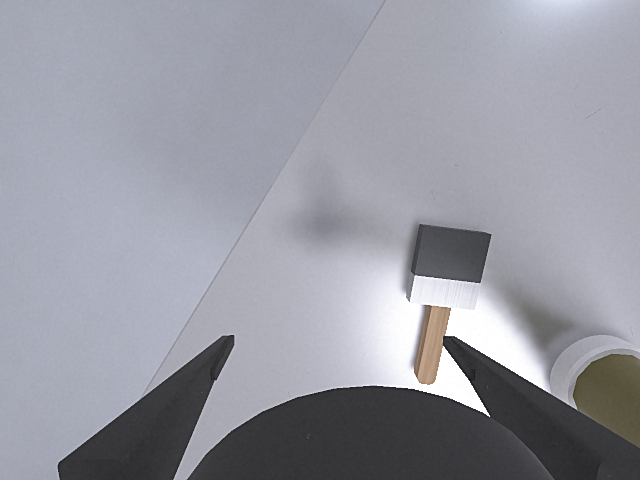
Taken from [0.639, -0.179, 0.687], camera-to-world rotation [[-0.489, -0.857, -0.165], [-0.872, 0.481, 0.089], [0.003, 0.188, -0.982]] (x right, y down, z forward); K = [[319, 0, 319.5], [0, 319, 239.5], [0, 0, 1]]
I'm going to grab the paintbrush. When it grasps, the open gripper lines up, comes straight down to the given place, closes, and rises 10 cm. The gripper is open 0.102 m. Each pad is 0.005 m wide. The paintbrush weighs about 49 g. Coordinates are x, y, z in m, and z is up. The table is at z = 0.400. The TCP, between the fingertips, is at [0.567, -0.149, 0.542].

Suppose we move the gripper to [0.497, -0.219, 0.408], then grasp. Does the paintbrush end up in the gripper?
Yes.

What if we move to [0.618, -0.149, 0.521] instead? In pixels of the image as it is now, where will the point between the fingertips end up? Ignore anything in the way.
[290, 242]

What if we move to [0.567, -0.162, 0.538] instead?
[360, 323]

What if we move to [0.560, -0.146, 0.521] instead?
[336, 332]

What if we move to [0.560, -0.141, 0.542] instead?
[329, 357]

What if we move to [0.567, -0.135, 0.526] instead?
[313, 336]

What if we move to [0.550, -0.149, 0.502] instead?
[347, 328]

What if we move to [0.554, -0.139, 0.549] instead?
[334, 377]

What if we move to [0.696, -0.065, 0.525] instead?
[65, 191]
